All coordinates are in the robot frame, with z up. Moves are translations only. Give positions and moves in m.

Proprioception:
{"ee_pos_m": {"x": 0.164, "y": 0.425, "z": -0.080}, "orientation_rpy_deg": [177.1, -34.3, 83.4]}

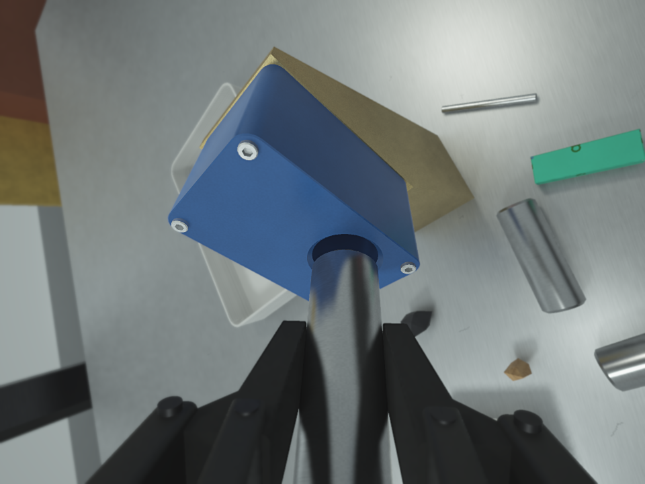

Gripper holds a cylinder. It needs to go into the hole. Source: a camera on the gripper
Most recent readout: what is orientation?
[177.1, -34.3, 83.4]

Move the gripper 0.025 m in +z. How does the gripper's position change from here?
{"x": 0.000, "y": 0.000, "z": 0.025}
